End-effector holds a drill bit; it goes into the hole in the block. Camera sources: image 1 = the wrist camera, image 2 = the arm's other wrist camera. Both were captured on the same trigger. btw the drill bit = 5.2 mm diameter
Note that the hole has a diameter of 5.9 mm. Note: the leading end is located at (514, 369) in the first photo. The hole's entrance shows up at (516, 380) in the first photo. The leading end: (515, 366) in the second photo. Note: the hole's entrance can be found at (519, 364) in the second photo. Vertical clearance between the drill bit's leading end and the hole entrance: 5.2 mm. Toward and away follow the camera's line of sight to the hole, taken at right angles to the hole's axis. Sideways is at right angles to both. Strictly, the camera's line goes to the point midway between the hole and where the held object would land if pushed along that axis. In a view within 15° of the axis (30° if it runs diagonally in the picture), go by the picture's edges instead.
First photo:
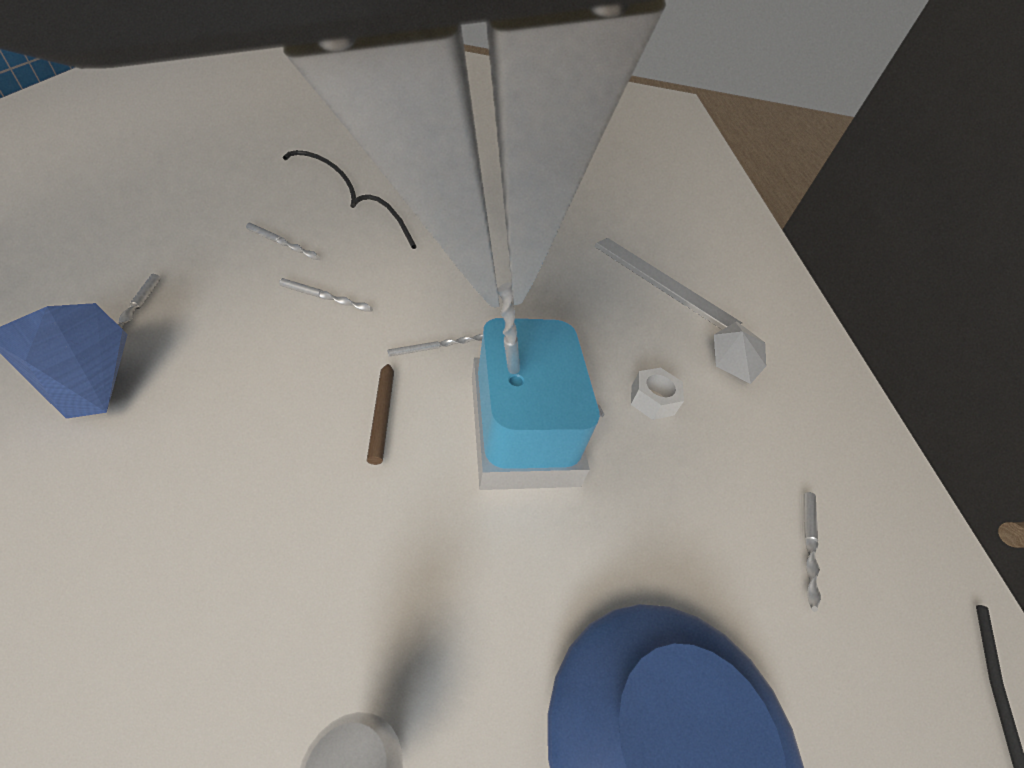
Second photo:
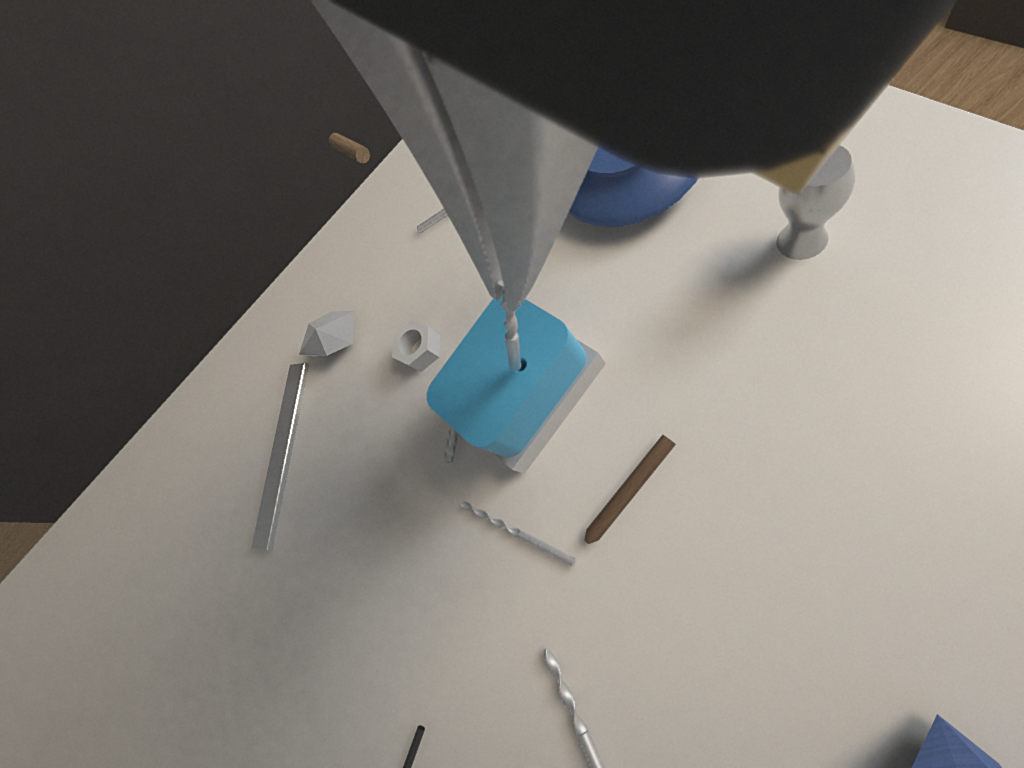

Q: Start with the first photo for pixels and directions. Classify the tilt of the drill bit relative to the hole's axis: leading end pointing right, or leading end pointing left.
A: right
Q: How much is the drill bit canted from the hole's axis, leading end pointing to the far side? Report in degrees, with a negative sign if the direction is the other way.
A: +20
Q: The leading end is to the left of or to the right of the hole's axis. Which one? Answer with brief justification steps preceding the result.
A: Leading end at (514, 369), hole at (516, 380)
Gap along the axis ≈ 5.2 mm
Pushed straight in, it lands at (512, 376)
Its miss has a component of 4.5 px left
Scale that way ≈ 2.27 px/mm
Offset = 4.5 / 2.27 = 2.0 mm
=> left
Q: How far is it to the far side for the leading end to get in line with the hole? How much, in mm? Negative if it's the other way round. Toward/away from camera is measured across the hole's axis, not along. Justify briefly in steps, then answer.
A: The first photo: leading end at (514, 369), hole at (516, 380)
The second photo: leading end at (515, 366), hole at (519, 364)
Let g be the gap along the axis, d the offset away from the first photo's camera, and s the offset to the right in the first photo
s ≈ -2.0 mm
In the first photo it looks 4.5 mm out along the axis: 0.68 g + 0.74 d + 0.01 s = 4.5
In the second photo it looks 1.7 mm across the axis (down is positive): 0.98 d - 0.2 s = 1.7
Solving: g = 5.2 mm, d = 1.3 mm
=> -1.3
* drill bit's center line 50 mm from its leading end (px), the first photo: (506, 306)
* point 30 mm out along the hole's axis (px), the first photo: (527, 329)
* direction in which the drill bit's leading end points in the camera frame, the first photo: [0.05, 0.39, 0.92]
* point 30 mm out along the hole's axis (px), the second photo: (489, 339)
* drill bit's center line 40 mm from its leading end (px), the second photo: (509, 318)
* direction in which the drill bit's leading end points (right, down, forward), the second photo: [0.05, 0.39, 0.92]
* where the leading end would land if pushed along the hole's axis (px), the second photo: (519, 370)
